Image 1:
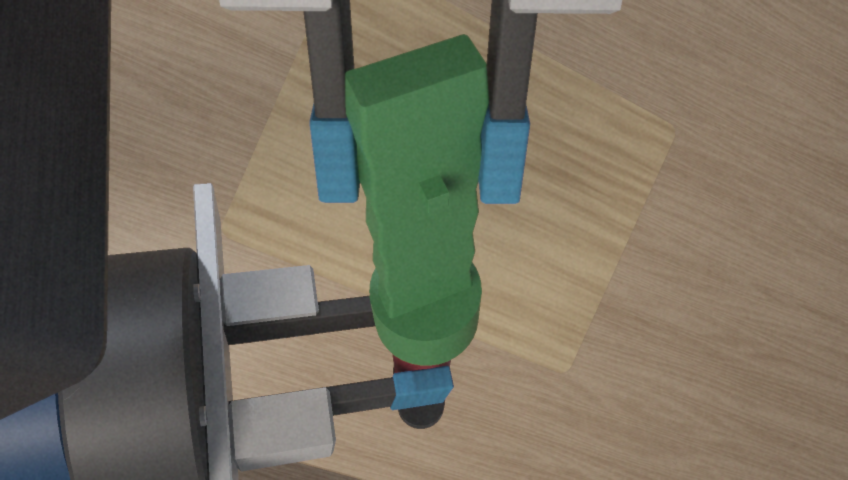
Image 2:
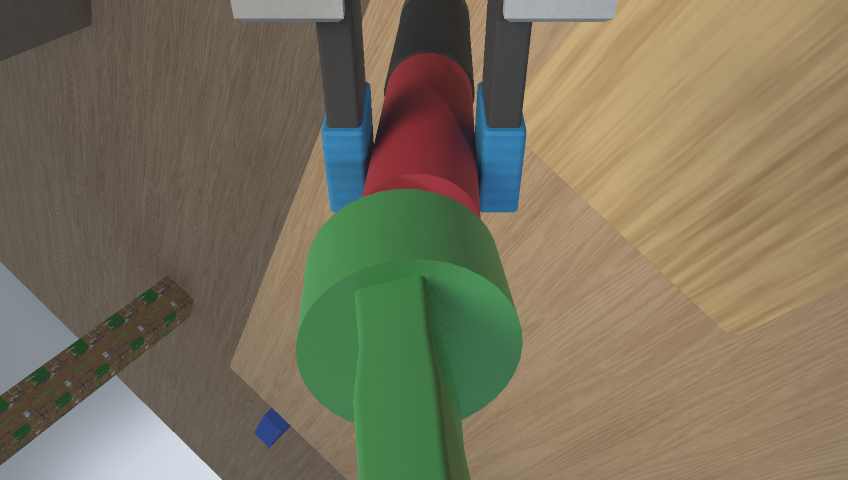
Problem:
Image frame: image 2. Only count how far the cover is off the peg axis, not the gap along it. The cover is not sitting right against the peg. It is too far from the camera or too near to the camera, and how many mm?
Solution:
Too far from the camera, by 0.7 mm.

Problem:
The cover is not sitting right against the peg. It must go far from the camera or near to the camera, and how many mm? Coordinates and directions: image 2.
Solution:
Near to the camera, by 0.7 mm.

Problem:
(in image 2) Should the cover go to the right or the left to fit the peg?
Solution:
It should go to the right.

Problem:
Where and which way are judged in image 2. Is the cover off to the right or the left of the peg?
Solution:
It's off to the left.

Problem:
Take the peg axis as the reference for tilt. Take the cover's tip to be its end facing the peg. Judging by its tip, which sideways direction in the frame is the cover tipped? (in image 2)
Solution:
Left

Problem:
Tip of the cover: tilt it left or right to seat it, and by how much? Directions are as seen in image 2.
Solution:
Right by 6°
